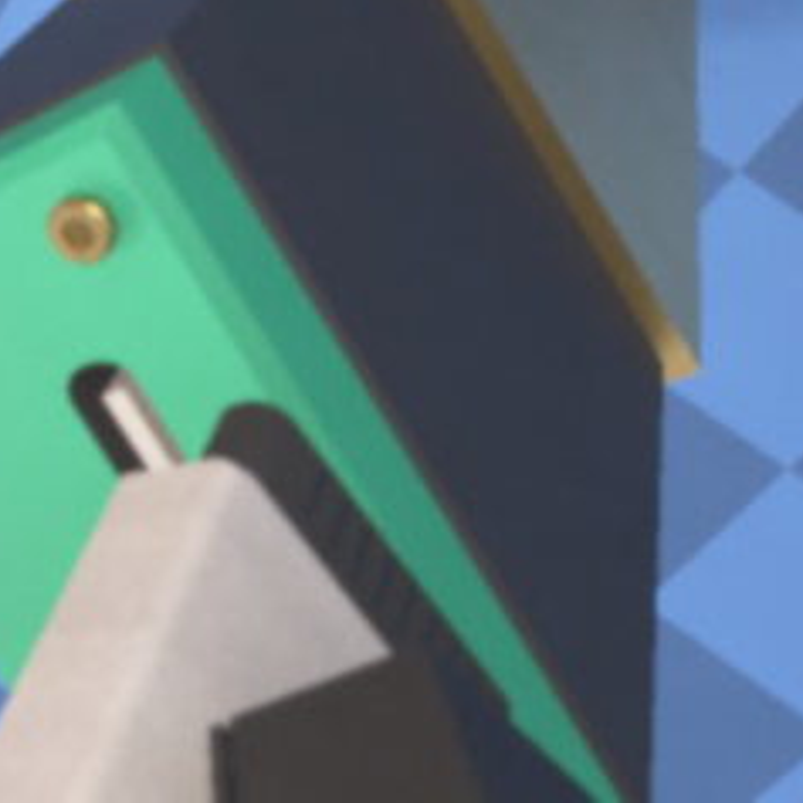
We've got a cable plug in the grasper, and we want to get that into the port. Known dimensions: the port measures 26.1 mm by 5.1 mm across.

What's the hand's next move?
Swing the cable plug's tail end 15° toward the viewer, pivoting on its leading end. Shift the cable plug 0.97 cm to the left and 0.73 cm away from the viewer. Then push it straight in.
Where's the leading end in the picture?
(369, 564)
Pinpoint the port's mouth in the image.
(196, 537)
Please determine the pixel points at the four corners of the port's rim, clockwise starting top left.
(53, 378), (119, 351), (339, 697), (270, 715)
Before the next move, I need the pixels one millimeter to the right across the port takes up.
16.6
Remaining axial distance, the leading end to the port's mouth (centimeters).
0.43 cm
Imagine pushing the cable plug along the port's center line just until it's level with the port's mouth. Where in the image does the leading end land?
(383, 516)
